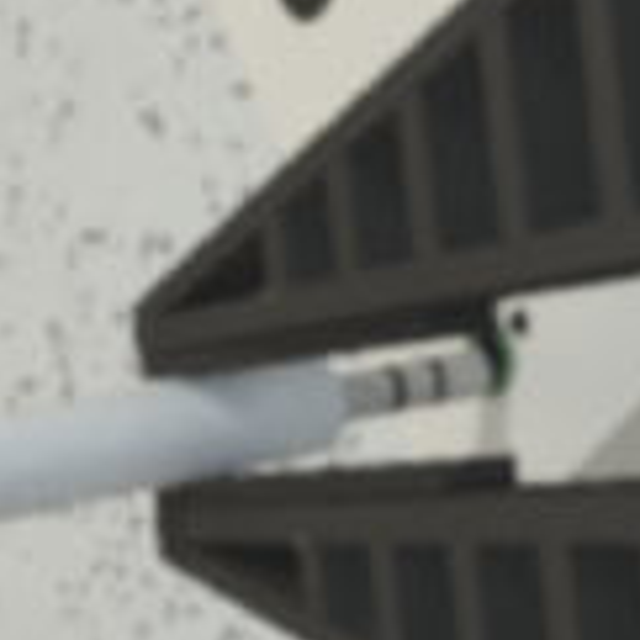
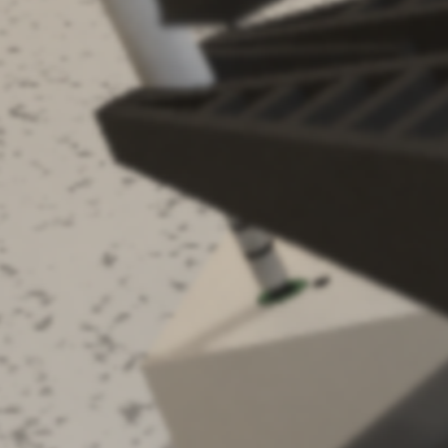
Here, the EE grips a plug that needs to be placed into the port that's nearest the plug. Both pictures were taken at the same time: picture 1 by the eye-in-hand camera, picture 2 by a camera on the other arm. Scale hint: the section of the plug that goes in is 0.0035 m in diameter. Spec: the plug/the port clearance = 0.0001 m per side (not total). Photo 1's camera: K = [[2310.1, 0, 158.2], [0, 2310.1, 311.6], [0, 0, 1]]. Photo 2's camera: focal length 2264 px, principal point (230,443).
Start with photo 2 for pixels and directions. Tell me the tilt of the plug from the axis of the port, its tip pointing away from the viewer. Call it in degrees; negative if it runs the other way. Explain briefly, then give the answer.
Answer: Tip at (275,284)
30 mm back along its center line: (154,36)
If it were straight, that would be at (170,25)
The difference has a component of 3.5 px toward the viewer
At about 2.62 px/mm, that's 3.5 / 2.62 = 1.3 mm
Its tail end leans asin(1.3 / 30) = 2° that way, so its tip points away from the viewer
Answer: 2
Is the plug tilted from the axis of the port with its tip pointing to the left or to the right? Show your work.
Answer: Tip at (275,284)
30 mm back along its center line: (154,36)
If it were straight, that would be at (170,25)
The difference has a component of 18.6 px to the left
At about 10.05 px/mm, that's 18.6 / 10.05 = 1.9 mm
Its tail end leans asin(1.9 / 30) = 4° that way, so its tip points to the right
Answer: right
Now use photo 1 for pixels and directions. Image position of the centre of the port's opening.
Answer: (490,357)
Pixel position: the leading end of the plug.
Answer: (479,370)
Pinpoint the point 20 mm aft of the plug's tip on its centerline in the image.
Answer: (244,418)
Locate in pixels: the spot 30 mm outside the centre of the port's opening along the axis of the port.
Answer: (124,395)
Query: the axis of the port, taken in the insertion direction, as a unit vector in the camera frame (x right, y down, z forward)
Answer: [0.87, -0.07, 0.48]
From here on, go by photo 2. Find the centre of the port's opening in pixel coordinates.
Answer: (282,291)
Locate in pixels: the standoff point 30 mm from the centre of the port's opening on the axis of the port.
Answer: (178,35)
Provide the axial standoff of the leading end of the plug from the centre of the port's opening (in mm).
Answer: 1.5 mm
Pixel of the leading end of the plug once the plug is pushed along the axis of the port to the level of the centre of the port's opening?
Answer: (280,296)
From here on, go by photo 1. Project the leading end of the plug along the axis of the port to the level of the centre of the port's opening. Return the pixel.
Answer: (496,369)
